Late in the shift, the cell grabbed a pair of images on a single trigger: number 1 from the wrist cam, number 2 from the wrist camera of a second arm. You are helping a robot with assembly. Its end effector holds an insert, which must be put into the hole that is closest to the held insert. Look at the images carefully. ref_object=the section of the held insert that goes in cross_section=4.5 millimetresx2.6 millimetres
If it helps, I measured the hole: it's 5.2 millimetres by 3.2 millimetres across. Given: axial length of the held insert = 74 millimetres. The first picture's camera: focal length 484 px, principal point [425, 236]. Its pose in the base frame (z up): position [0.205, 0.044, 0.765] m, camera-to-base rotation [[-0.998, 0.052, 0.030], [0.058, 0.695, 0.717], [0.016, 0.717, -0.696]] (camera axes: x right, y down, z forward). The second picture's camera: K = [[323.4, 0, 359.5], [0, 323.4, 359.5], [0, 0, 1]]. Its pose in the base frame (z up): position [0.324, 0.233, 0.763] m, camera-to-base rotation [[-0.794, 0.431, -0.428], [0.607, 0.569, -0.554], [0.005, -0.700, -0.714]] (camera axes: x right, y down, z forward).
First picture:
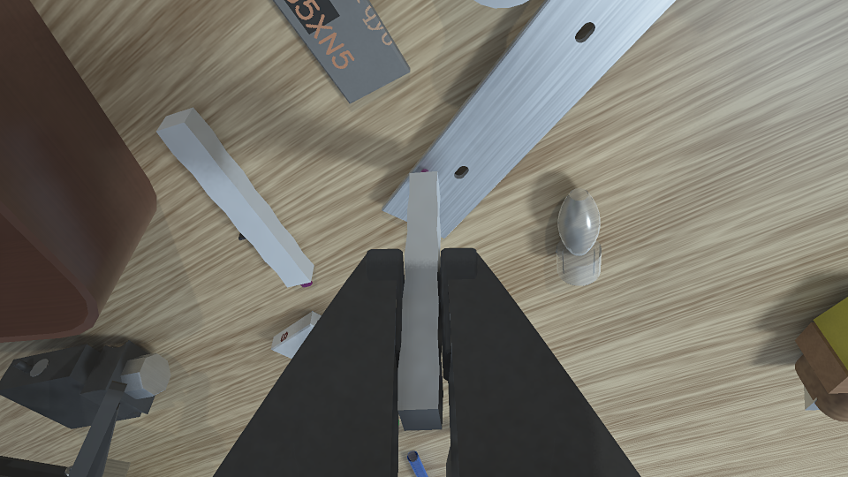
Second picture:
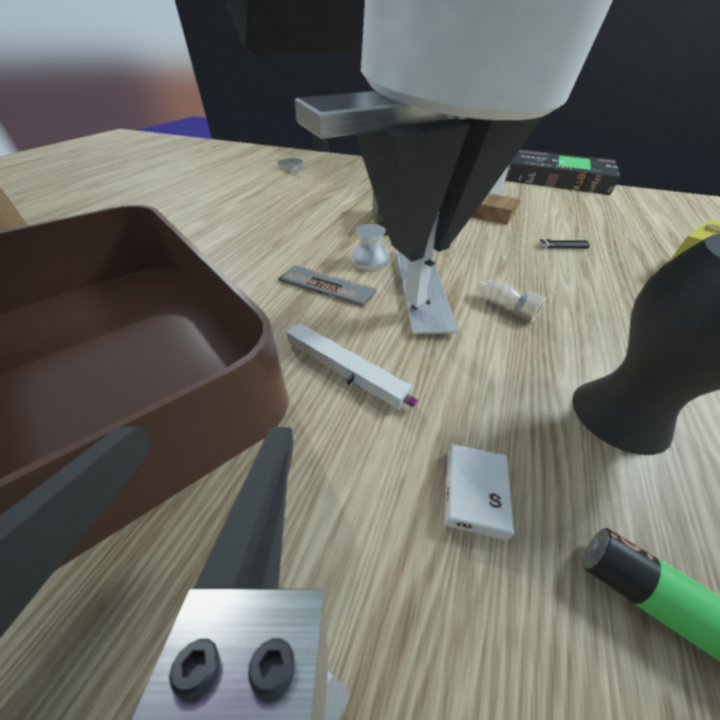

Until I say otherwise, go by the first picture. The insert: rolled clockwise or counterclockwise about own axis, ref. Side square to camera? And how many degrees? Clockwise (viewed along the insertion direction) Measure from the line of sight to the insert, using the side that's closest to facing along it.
7° counterclockwise
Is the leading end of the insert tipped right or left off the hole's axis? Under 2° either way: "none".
none
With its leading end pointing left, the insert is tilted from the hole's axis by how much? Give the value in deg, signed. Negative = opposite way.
-1
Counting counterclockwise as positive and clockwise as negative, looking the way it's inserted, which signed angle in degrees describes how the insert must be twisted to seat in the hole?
-39°
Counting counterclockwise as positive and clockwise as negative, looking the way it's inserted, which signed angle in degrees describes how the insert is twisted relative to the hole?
39°
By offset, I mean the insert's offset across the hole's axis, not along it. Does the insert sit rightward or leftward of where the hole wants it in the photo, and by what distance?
Leftward, 10.6 mm
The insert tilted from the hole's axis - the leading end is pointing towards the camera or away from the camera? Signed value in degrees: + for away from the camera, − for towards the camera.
1
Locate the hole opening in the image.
[461, 172]
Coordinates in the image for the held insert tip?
[425, 174]
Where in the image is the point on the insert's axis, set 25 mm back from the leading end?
[424, 234]
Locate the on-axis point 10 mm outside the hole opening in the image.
[463, 194]
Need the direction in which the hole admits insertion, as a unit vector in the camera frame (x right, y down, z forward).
[-0.02, -0.72, 0.70]
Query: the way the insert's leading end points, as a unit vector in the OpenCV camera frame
[0.01, -0.70, 0.71]
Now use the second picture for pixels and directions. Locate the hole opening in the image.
[427, 301]
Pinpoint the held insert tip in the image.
[414, 307]
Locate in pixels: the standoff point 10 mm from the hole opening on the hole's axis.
[430, 287]
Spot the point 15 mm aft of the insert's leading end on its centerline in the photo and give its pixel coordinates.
[417, 284]
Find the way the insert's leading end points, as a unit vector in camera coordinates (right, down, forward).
[0.03, 0.70, 0.71]
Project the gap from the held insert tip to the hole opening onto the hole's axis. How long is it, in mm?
0.4 mm
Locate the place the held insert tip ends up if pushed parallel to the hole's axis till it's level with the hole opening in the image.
[414, 308]
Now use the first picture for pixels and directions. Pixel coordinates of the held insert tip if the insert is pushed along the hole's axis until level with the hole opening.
[425, 173]
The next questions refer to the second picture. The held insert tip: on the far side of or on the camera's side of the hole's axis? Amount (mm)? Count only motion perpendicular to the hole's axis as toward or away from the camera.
8.0 mm to the camera's side
